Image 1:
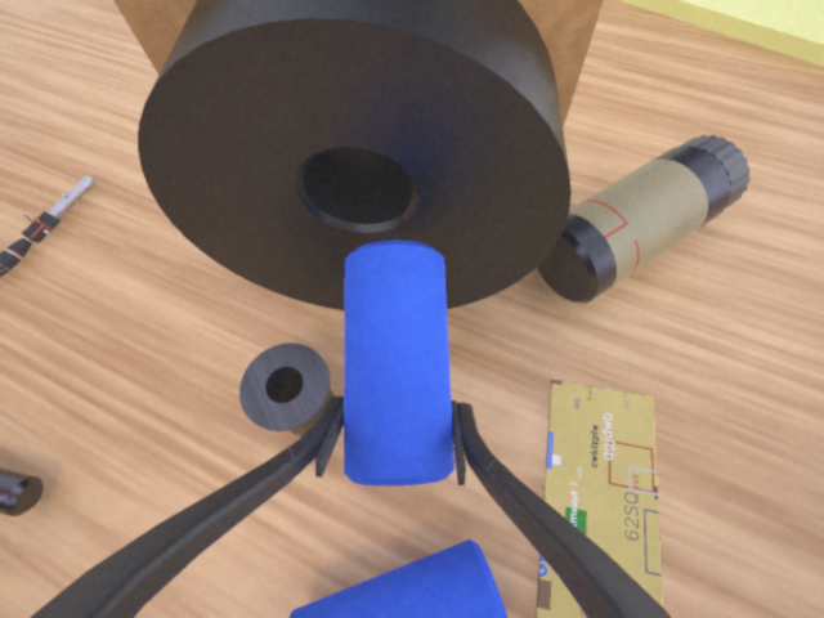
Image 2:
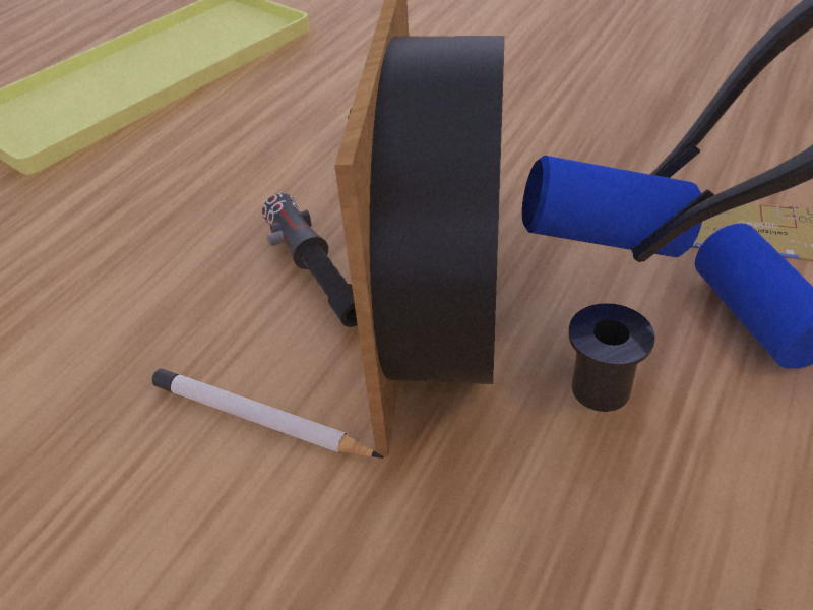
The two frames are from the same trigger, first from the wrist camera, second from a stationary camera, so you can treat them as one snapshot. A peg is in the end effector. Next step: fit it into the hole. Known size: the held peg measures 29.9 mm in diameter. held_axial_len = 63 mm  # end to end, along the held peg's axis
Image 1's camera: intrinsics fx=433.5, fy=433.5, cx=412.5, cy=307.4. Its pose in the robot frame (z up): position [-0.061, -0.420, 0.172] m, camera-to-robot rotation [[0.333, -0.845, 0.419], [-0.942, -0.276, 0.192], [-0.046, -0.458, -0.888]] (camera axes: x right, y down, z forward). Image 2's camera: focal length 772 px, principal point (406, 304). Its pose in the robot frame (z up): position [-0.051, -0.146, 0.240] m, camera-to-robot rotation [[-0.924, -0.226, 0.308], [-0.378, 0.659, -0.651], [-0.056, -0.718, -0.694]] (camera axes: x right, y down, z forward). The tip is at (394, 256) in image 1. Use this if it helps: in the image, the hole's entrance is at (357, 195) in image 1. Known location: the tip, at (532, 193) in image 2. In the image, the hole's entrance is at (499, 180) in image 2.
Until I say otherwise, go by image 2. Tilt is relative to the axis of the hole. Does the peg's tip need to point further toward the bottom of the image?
Yes
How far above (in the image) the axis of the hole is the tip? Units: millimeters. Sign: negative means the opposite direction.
-4.4
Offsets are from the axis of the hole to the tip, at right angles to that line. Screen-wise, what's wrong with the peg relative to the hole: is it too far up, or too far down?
It's too far down on the screen.
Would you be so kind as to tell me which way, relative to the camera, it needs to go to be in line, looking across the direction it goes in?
Toward the camera
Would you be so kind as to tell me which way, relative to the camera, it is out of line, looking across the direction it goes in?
Away from the camera
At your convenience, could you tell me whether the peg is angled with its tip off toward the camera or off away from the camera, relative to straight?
Toward
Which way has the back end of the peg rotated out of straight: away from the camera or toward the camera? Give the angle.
Away from the camera, 11.8°
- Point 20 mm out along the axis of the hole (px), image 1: (348, 252)
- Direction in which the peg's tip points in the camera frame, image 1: [-0.03, -0.97, 0.23]
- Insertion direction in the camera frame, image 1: [0.06, -0.89, 0.46]
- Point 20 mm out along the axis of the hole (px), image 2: (555, 181)
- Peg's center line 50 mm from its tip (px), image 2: (655, 215)
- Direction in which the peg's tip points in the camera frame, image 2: [-0.98, -0.15, -0.11]
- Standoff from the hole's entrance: 12.4 mm
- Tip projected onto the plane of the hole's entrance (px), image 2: (499, 192)
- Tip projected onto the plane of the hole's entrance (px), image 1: (397, 223)
